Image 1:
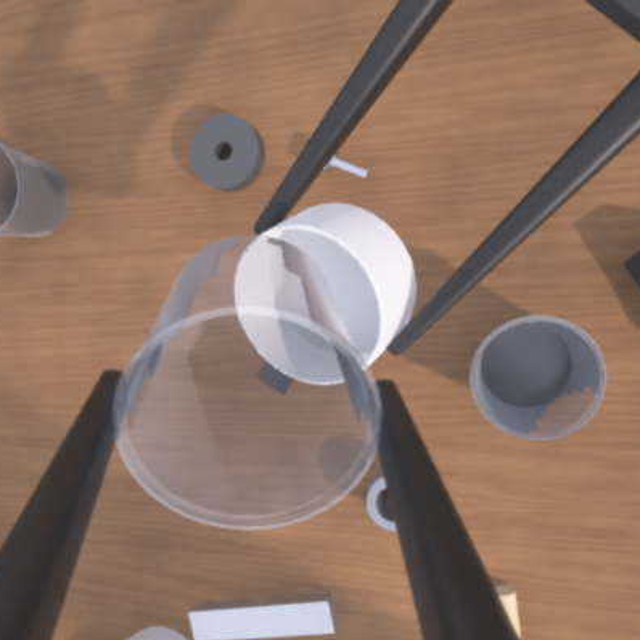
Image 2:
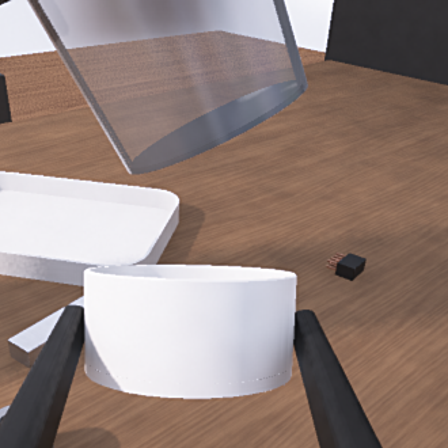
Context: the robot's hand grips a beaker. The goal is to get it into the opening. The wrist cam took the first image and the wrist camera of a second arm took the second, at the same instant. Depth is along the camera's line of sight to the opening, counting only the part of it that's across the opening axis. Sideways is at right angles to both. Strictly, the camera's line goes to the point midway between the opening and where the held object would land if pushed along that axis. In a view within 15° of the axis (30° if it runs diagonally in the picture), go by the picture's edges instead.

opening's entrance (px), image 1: (304, 309)
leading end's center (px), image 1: (251, 314)
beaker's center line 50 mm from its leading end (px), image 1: (247, 415)
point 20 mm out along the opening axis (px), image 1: (271, 333)
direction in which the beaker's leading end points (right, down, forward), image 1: [0.02, -0.51, 0.86]
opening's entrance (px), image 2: (190, 270)
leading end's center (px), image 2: (214, 127)
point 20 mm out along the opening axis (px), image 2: (192, 192)
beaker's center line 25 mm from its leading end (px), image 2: (166, 16)
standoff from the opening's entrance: 34.1 mm
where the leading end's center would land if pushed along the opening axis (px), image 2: (210, 274)
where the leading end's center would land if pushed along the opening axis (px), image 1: (310, 273)
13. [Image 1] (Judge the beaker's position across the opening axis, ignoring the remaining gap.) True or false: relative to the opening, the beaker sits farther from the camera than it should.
False
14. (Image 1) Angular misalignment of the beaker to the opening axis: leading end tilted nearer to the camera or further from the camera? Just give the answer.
further
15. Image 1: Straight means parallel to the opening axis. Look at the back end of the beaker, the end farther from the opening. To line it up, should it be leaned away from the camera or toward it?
Away
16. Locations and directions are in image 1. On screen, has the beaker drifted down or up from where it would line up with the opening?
Up
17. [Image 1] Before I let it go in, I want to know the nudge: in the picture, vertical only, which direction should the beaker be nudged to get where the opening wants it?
Down
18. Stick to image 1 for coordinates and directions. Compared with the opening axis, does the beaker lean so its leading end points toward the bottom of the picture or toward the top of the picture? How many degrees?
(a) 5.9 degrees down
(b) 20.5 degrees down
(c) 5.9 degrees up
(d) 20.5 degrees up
d
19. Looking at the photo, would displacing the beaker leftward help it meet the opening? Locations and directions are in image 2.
Yes
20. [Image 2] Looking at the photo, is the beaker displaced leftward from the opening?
No
